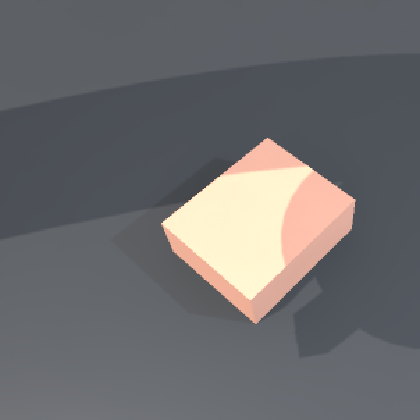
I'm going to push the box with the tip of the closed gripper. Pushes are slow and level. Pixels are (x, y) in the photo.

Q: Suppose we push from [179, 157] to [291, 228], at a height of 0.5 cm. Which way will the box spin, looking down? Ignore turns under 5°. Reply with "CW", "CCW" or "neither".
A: CW
